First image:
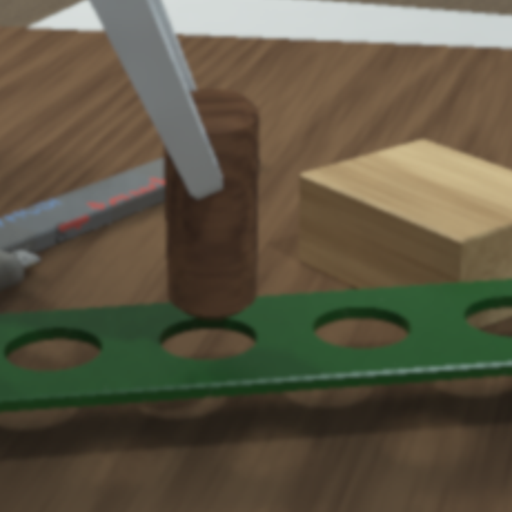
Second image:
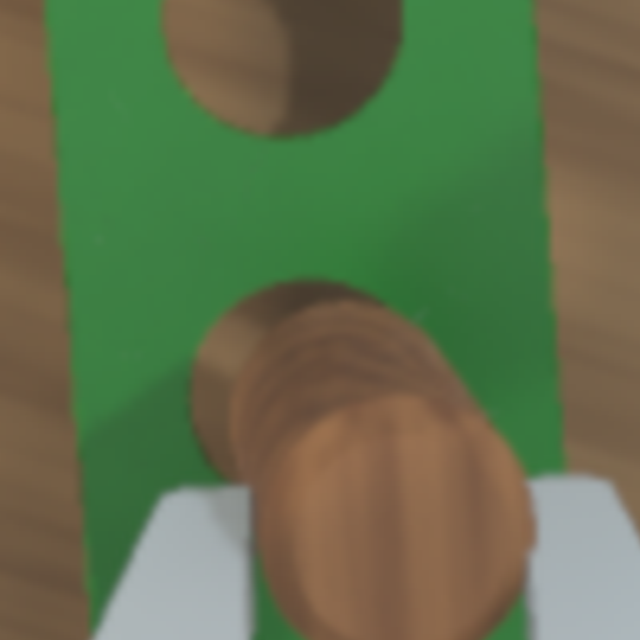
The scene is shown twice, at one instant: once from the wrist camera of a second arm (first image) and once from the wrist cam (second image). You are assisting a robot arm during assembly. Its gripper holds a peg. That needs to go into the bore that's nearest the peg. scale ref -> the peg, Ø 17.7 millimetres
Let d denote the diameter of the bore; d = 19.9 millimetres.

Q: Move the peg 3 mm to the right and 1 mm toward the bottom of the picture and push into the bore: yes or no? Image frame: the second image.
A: No. That move goes the wrong way. Swing the peg's rear end 6° to the left, pivoting on its tip. Shift the peg 3 mm to the left and 1 mm toward the bottom of the picture. Then slide it straight in.
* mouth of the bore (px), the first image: (208, 337)
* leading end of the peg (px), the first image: (212, 301)
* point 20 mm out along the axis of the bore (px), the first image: (205, 245)
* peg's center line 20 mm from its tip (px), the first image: (211, 210)
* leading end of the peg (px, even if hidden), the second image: (341, 410)
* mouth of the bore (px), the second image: (309, 399)
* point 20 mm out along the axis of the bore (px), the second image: (303, 454)
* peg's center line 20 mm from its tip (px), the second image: (367, 467)
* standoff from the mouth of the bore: 9 mm
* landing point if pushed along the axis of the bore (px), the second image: (343, 387)
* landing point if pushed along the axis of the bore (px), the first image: (213, 343)
